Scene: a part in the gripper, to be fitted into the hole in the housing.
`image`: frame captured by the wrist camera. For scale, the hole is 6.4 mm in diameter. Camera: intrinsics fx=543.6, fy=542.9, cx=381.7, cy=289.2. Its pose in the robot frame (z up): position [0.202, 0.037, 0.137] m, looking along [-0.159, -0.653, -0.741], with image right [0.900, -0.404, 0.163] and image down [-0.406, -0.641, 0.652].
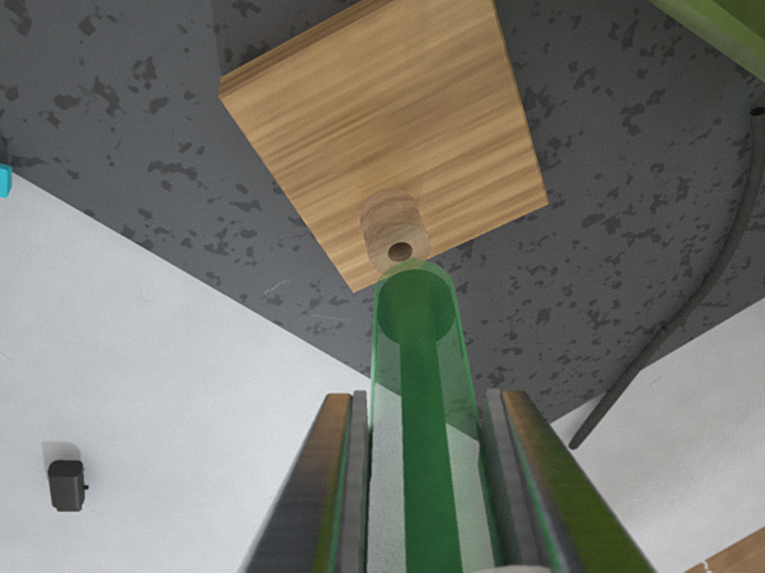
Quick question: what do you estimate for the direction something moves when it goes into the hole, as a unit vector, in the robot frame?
[0.00, 0.00, -1.00]
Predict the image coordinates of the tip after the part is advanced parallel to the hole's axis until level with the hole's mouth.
(406, 247)
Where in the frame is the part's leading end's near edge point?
(410, 257)
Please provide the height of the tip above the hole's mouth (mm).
7 mm
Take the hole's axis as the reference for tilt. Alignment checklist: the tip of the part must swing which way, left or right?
left
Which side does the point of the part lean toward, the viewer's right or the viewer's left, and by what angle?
The viewer's right, 7.3°
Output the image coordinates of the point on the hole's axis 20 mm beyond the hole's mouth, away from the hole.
(417, 306)
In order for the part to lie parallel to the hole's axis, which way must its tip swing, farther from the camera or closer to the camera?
closer
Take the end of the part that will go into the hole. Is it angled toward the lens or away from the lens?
Away from the lens
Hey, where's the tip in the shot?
(412, 264)
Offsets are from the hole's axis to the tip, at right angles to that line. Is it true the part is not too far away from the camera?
Yes
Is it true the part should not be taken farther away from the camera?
No
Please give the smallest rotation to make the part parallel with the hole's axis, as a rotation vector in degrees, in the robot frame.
[11, 6, 0]
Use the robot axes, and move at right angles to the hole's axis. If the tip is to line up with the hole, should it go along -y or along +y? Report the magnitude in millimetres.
-y, 1 mm
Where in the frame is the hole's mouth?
(400, 252)
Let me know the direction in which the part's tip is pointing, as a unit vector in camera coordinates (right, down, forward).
[0.01, -0.55, 0.84]
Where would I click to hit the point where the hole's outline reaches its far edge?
(403, 261)
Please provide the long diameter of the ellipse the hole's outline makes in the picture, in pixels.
25 px
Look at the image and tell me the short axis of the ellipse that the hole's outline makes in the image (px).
20 px
